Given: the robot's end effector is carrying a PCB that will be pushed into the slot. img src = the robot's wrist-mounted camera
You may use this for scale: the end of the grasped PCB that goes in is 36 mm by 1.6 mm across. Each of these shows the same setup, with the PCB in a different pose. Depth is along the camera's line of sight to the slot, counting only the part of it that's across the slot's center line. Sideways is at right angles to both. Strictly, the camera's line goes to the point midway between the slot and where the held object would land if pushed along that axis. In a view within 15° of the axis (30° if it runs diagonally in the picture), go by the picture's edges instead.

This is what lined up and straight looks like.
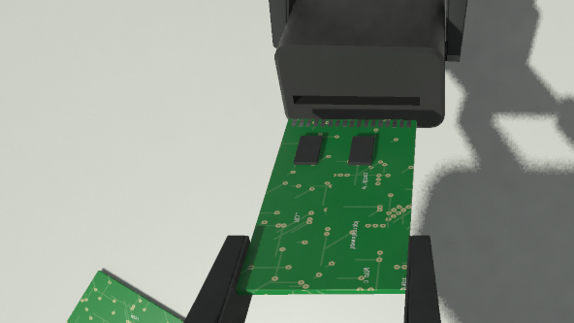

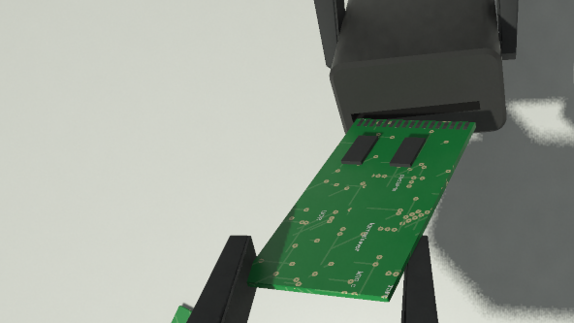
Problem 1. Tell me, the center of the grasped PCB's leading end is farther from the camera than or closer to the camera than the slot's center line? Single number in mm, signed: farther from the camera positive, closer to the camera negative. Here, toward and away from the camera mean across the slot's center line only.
0.0
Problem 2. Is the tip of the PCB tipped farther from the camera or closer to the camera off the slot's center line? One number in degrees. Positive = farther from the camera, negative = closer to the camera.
-3
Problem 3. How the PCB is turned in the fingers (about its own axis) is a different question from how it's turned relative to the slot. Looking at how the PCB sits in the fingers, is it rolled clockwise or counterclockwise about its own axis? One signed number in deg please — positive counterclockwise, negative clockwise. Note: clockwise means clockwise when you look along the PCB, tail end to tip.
11

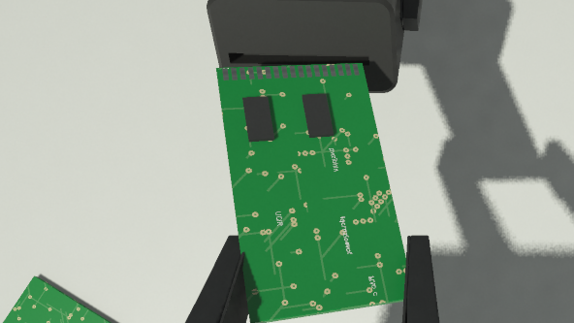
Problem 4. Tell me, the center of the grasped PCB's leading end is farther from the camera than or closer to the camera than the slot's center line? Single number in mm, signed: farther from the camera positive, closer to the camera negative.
-2.4
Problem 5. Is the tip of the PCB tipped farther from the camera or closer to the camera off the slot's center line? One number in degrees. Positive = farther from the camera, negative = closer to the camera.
-21
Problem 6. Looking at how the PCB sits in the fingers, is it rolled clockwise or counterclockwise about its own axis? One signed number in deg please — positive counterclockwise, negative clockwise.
-12

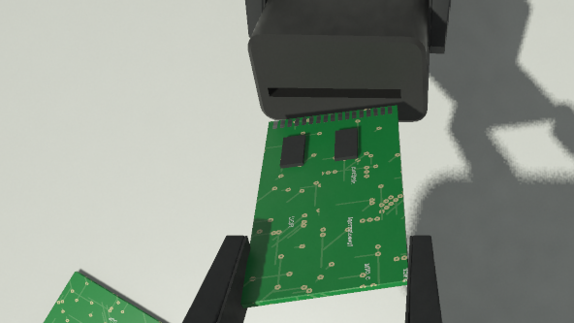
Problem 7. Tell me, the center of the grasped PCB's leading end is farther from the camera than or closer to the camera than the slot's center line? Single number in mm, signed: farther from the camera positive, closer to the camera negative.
3.6
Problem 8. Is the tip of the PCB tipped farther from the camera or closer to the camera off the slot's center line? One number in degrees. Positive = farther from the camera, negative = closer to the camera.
-1
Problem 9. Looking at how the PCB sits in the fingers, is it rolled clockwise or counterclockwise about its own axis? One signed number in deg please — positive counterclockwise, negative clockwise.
6

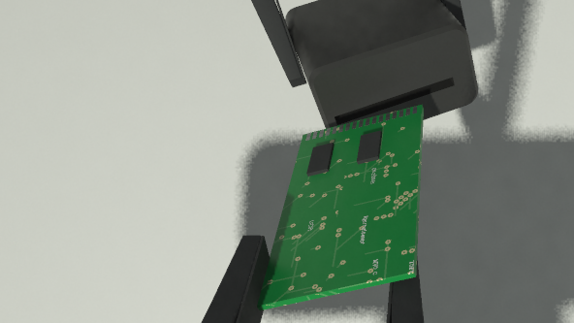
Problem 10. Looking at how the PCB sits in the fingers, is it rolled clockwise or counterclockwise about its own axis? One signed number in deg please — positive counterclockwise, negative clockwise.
17

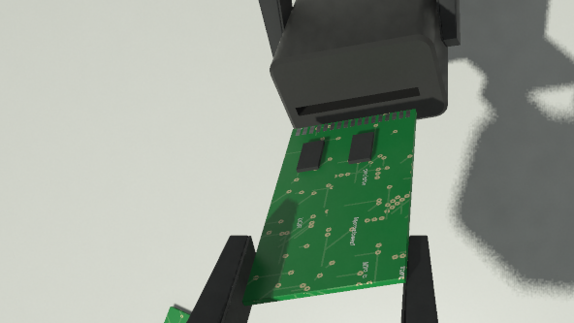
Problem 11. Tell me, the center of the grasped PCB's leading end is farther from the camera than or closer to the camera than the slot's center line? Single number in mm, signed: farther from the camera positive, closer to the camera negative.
0.1
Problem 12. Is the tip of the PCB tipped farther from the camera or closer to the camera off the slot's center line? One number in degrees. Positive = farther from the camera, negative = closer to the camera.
0
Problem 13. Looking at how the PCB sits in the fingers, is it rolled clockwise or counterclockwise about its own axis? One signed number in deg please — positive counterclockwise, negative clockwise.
12

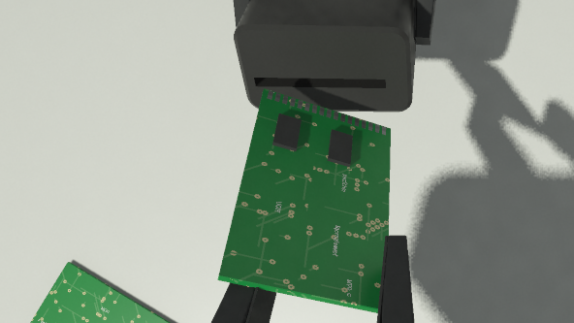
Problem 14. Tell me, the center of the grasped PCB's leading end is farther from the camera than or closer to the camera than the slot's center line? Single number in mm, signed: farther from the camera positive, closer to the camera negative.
1.6
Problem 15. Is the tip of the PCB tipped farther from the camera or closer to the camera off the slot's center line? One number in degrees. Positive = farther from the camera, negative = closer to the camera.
-3
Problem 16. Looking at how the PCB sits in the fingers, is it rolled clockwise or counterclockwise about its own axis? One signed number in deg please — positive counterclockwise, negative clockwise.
-23

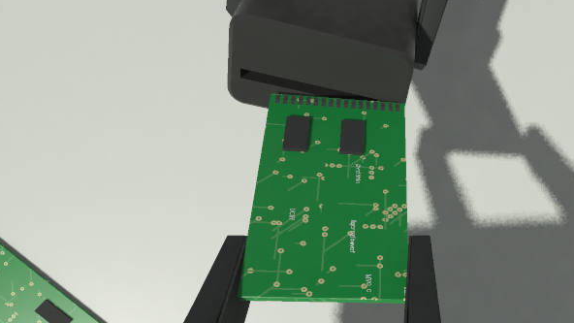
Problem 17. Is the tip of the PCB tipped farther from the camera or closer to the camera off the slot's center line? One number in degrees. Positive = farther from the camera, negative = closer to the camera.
-7
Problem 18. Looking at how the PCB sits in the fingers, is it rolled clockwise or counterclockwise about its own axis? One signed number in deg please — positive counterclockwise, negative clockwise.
-7
